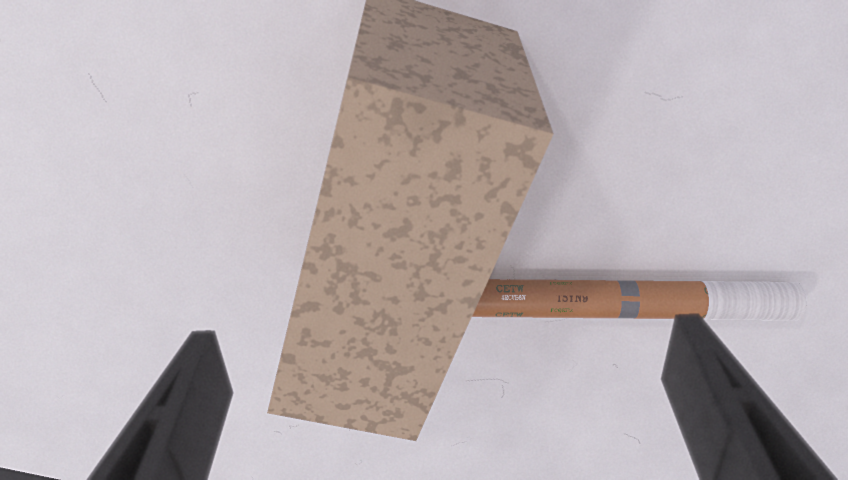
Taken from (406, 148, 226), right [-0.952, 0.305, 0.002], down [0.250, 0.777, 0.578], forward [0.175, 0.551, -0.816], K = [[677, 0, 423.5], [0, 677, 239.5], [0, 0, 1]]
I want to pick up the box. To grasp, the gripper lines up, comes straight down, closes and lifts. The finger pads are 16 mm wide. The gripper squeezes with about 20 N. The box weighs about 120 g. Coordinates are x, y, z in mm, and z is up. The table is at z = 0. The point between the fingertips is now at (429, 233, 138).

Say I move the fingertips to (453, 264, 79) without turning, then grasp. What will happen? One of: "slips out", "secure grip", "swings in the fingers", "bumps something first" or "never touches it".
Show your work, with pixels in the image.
Open fingertips: (245, 305) and (528, 295)
Their height above the table: 79 mm
Way in: clear.
Between the pads: nothing. They close 3 mm short of it.
Answer: never touches it

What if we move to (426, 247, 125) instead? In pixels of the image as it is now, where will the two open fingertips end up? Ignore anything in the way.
(284, 361) and (670, 348)

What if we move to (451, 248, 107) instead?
(201, 334) and (539, 322)
